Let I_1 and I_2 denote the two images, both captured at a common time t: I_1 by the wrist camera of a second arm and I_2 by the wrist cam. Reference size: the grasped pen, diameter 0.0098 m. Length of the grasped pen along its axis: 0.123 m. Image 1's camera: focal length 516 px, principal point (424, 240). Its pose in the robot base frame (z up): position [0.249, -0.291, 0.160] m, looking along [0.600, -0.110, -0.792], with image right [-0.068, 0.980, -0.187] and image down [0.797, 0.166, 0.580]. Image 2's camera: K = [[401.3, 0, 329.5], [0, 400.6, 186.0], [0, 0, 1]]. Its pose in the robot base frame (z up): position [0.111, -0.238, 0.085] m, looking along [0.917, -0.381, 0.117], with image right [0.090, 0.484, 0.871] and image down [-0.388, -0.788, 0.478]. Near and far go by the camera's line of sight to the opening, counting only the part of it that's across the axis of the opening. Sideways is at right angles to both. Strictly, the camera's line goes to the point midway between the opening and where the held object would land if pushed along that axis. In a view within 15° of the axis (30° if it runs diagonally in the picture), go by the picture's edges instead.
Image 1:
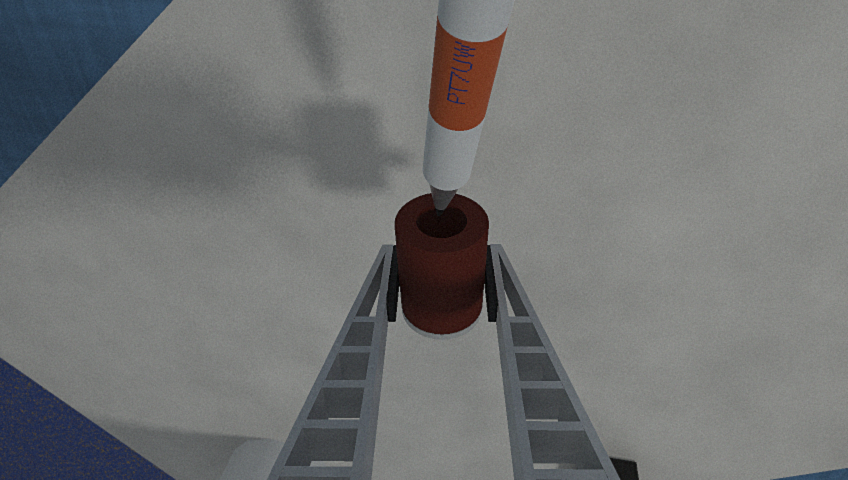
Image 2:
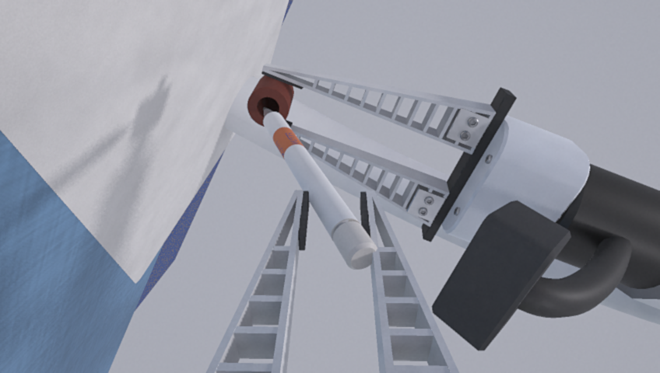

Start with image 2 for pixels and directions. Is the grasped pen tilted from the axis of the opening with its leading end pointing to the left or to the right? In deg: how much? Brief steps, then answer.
Leading end at (264, 108)
50 mm back along its center line: (291, 148)
If it were straight, that would be at (246, 148)
The difference has a component of 41.0 px to the right
At about 2.42 px/mm, that's 41.0 / 2.42 = 16.9 mm
Its tail end leans asin(16.9 / 50) = 20° that way, so its leading end points to the left
Answer: 20° left
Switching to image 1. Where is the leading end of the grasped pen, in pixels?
(438, 214)
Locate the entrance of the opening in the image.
(441, 220)
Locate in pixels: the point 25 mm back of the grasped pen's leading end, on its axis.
(449, 152)
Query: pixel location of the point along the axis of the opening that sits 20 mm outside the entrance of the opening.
(441, 147)
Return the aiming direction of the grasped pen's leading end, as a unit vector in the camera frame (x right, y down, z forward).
[-0.06, 0.43, 0.90]
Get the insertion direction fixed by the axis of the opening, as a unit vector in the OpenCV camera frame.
[0.03, 0.72, 0.69]
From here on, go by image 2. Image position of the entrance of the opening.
(268, 108)
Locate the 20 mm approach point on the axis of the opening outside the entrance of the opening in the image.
(262, 121)
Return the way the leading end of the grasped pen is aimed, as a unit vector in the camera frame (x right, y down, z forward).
[-0.35, -0.50, 0.79]
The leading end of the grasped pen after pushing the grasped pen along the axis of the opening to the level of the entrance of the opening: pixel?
(264, 107)
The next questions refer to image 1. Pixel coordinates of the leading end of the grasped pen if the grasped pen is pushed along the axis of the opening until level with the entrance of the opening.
(438, 215)
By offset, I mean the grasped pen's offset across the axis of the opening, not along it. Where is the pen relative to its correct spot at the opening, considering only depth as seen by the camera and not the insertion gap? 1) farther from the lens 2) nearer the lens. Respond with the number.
1
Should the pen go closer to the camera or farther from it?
Closer
